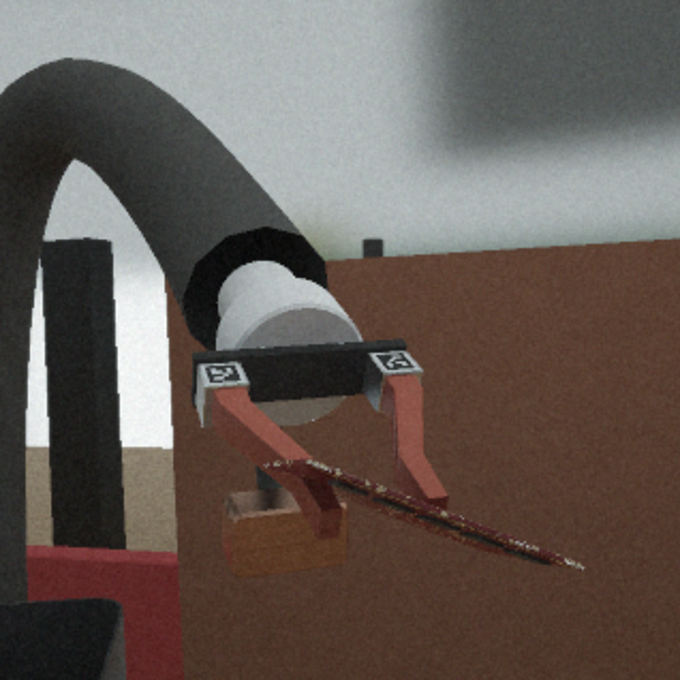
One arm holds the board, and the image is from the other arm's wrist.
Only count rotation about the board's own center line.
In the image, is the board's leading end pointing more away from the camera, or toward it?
Toward
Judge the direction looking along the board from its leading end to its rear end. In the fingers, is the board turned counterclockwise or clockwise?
Clockwise
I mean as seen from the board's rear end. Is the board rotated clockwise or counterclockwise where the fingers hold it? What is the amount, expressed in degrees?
25° counterclockwise
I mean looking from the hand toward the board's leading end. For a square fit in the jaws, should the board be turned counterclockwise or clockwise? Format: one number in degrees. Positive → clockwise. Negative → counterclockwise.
25
